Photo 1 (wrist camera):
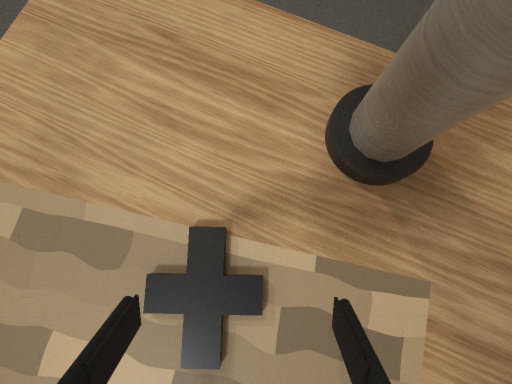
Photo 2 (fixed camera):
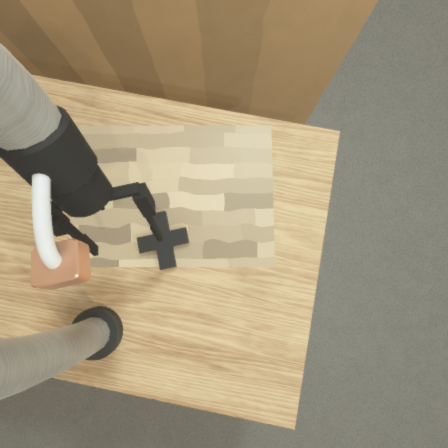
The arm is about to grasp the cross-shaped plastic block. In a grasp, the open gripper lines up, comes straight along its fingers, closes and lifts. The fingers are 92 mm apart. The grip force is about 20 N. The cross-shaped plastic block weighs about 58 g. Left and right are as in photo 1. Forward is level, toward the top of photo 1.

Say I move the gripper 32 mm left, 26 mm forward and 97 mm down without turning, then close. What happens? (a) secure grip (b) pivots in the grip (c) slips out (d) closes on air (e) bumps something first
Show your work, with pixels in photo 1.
Open fingertips: (150, 252) and (262, 253)
Their height above the table: 9 mm
Way in: clear.
The fingers overlap it by 8 mm from their tips.
Width at the pads: 29 mm
Once gripped, the pads press on it head-on.
Weight: about 58 g
Center of mass: (205, 293)
The pads can hold that.
Answer: a

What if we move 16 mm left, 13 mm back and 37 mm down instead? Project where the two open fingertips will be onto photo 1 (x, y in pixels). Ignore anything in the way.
(137, 319) and (291, 321)

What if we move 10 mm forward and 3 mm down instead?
(144, 287) and (330, 289)
